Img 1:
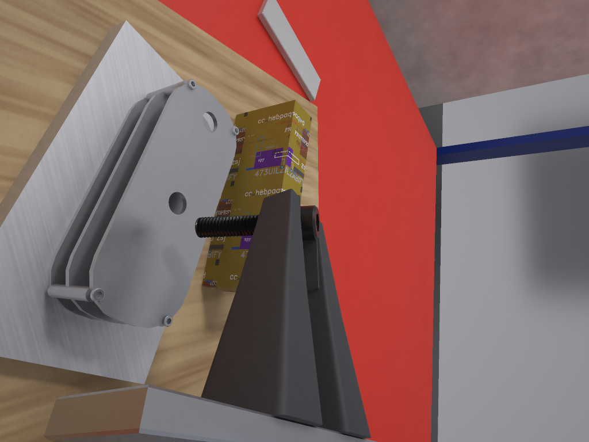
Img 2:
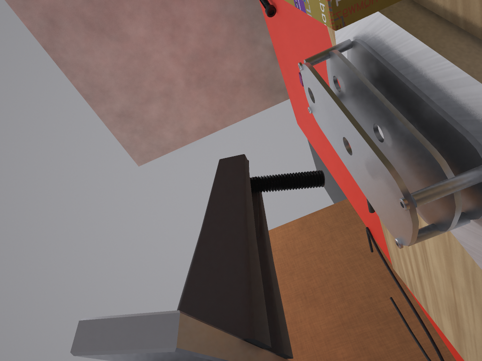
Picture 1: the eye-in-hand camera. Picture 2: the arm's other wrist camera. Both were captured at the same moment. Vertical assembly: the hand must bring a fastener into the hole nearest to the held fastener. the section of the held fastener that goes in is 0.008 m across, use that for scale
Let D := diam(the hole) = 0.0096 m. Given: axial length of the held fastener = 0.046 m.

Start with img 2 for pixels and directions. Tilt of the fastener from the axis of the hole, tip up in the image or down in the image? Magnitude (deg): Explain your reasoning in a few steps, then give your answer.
Tip at [322, 178]
30 mm back along its center line: [256, 184]
If it were straight, that would be at [261, 204]
The difference has a component of 19.7 px up in the image
At about 2.2 px/mm, that's 19.7 / 2.2 = 9.0 mm
Its tail end leans asin(9.0 / 30) = 17° that way, so its tip points down in the image
Final answer: Down, 17°
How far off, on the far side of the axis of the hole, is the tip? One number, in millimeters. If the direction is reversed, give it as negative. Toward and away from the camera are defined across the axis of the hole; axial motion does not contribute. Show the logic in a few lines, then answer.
Img 2: tip at [322, 178], hole at [347, 146]
Img 1: tip at [199, 227], hole at [177, 203]
Let g be the gap along the axis, d the offset away from img 2's camera, and s the offset downward in img 2
s ≈ 9.3 mm
In img 2 it looks 15.2 mm out along the axis: 0.97 g + 0.24 d - 0.01 s = 15.2
In img 1 it looks 10.1 mm across the axis (down is positive): -0.95 d + 0.31 s = 10.1
Solving: g = 17.6 mm, d = -7.6 mm
Final answer: -7.6
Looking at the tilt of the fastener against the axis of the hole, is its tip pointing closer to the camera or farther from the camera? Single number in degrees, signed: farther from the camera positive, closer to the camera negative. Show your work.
If it were straight, the fastener would be seen about 82° from end-on
It's seen about 74° from end-on
Its tail end leans 82 - 74 = 8° closer to the camera, so its tip points farther from the camera
Final answer: +8
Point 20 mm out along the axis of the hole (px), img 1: [212, 199]
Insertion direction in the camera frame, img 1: [-0.85, 0.05, 0.53]
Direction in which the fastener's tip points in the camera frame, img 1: [-0.97, 0.04, 0.22]
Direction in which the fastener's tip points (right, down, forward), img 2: [1.00, -0.09, 0.02]
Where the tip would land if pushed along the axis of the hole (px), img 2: [359, 163]
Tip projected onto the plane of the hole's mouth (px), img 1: [168, 229]
